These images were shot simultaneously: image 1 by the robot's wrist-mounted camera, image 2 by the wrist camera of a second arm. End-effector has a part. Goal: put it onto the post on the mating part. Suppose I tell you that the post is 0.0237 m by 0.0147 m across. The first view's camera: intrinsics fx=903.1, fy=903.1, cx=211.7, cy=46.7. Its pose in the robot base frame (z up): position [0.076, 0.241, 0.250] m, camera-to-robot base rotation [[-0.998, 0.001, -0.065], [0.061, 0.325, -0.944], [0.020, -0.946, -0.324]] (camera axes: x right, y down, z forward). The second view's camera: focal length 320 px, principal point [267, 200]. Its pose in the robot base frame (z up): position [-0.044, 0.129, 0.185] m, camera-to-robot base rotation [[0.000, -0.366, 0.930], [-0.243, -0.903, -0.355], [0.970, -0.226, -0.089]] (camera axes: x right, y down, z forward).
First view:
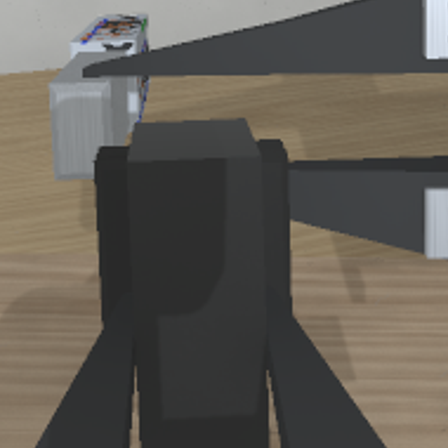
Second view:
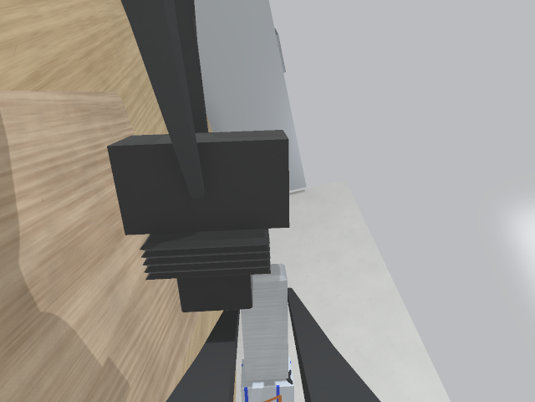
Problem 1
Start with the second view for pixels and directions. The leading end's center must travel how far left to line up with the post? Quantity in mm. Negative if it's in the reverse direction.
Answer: -20.7
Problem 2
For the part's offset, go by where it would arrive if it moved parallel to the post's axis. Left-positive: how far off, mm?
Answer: 20.7 mm
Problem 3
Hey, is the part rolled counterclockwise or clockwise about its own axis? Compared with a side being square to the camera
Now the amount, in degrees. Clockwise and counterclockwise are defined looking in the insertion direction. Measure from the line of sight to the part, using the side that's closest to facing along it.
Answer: Clockwise, 9°
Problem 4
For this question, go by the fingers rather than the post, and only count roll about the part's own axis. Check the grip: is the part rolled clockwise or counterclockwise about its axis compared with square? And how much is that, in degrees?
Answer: 0°
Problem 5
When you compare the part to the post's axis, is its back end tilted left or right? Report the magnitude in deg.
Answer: 0°
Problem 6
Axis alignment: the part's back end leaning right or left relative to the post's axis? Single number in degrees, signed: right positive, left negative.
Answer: 0
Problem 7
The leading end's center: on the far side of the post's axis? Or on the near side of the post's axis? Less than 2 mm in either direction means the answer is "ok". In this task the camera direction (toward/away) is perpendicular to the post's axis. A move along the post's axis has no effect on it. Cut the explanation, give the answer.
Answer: Near side
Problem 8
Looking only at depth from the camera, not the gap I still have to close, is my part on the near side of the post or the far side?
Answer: It's on the near side.
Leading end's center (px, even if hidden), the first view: [191, 210]
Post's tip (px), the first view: [81, 133]
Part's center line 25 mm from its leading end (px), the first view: [194, 245]
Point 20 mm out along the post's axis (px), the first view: [71, 152]
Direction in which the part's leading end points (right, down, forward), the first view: [-0.05, -0.12, 0.99]
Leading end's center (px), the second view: [219, 295]
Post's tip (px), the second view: [262, 270]
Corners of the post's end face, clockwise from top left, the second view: [243, 265], [281, 263], [283, 274], [242, 276]
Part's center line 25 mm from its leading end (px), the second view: [214, 243]
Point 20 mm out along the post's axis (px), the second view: [261, 234]
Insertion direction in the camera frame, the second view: [0.03, 0.94, 0.34]
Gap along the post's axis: 4.4 mm
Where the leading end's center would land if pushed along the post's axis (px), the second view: [220, 304]
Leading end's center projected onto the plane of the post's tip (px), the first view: [191, 205]
